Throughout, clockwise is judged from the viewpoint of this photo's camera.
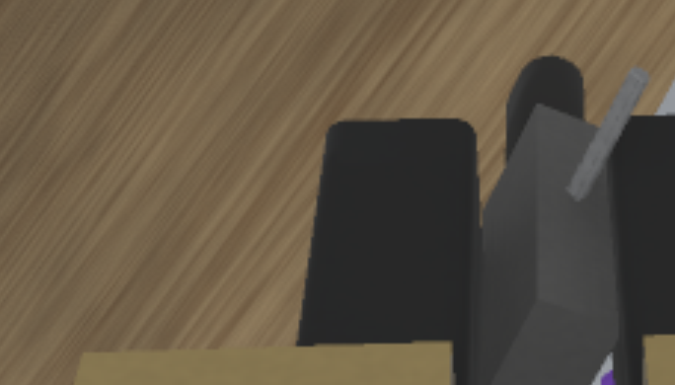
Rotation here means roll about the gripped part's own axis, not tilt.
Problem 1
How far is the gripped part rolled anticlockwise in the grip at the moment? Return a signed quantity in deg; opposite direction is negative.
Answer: -25
